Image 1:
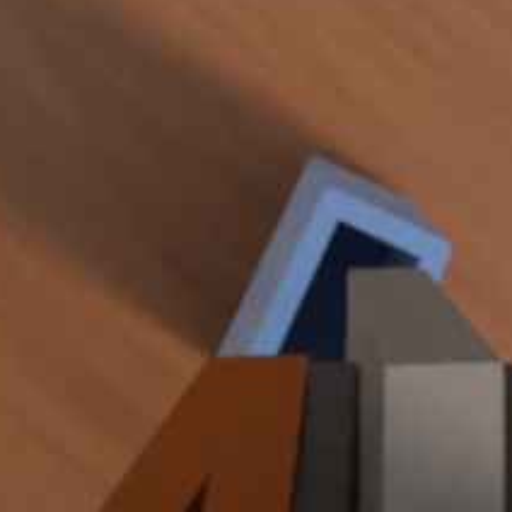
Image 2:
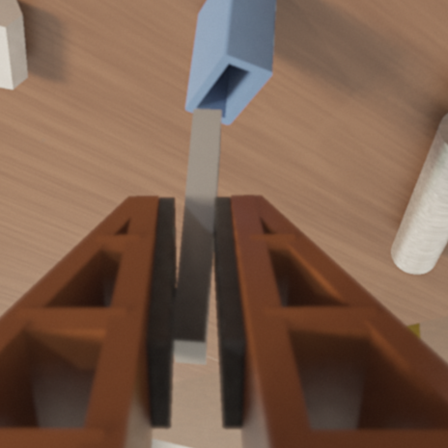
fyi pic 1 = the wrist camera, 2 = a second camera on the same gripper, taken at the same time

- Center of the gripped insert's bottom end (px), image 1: [384, 377]
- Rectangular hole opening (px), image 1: [333, 340]
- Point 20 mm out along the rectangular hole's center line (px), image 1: [354, 414]
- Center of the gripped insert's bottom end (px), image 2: [207, 130]
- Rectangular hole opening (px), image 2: [226, 92]
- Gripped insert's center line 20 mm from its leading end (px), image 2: [198, 240]
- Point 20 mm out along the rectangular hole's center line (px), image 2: [216, 190]
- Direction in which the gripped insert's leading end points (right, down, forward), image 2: [0.09, -0.88, 0.46]
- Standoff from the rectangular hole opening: 8.8 mm
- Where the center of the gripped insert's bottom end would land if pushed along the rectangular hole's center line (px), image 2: [212, 89]
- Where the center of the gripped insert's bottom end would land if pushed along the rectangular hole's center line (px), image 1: [373, 348]
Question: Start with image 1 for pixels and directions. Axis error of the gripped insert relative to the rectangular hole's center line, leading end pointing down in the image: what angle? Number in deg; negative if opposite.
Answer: 3
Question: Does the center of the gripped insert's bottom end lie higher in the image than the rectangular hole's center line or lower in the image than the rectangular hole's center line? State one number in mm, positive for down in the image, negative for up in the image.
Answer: 0.5
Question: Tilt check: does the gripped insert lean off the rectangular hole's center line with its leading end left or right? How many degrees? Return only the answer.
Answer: Right, 1°
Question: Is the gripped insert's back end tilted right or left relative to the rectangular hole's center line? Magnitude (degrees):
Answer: Left, 1°
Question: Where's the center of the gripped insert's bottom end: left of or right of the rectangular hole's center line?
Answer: Right
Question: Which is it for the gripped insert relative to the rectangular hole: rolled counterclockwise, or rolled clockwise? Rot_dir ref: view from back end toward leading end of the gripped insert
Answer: Counterclockwise
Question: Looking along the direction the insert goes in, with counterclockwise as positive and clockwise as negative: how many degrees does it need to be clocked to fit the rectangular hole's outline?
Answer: -25°
